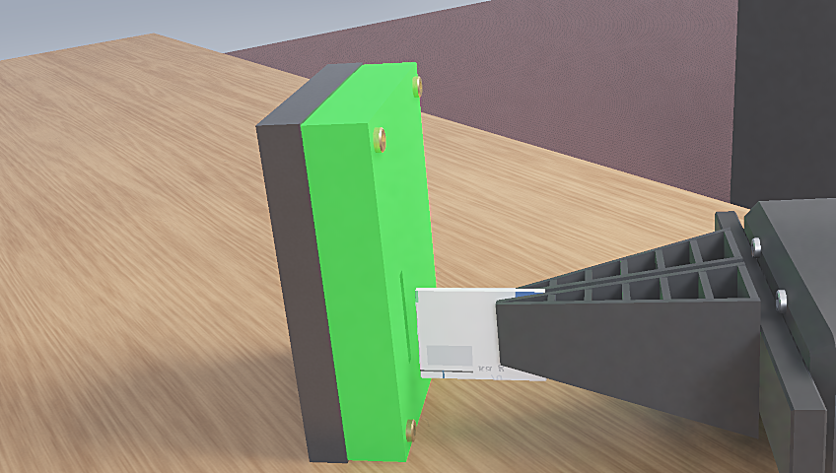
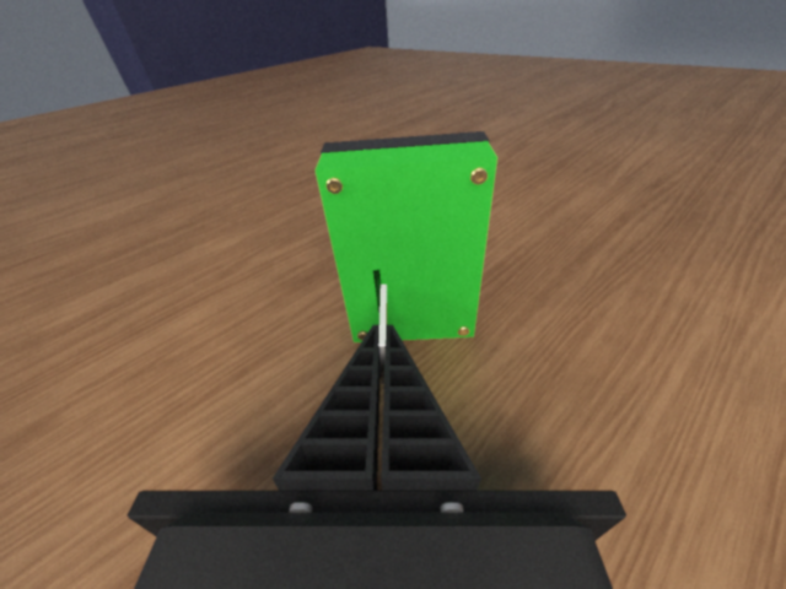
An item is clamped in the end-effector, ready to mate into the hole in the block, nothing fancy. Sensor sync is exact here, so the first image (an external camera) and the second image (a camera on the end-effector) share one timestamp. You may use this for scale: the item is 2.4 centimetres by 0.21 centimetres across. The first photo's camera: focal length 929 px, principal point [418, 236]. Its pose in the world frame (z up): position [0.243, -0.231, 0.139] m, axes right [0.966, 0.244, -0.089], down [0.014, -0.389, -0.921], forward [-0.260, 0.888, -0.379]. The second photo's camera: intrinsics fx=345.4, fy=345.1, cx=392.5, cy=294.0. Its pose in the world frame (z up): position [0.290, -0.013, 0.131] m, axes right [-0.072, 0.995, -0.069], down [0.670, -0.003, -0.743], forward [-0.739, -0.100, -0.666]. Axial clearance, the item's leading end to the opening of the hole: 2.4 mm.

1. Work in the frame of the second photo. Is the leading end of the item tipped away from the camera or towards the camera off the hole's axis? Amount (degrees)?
towards, 1 degree
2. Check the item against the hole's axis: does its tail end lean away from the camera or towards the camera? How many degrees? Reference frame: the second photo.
away, 1 degree
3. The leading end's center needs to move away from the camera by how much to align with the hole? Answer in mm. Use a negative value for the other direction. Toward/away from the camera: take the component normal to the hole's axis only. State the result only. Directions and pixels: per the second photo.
-5.1
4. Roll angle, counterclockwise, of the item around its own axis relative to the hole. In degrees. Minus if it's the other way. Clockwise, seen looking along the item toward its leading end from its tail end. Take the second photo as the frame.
-4
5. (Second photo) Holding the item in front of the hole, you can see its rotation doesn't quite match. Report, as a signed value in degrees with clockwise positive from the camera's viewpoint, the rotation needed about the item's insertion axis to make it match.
-4 degrees
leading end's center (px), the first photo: [418, 333]
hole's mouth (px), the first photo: [405, 317]
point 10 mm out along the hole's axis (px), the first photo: [445, 317]
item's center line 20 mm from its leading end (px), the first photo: [497, 334]
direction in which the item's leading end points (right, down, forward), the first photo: [-0.98, 0.00, 0.19]
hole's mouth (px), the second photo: [379, 292]
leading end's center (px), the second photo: [384, 305]
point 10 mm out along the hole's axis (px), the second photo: [378, 308]
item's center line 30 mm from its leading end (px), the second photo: [382, 361]
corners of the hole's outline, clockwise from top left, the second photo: [372, 269], [379, 269], [385, 312], [378, 313]
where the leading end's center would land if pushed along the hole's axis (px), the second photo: [384, 301]
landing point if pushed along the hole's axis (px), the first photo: [408, 333]
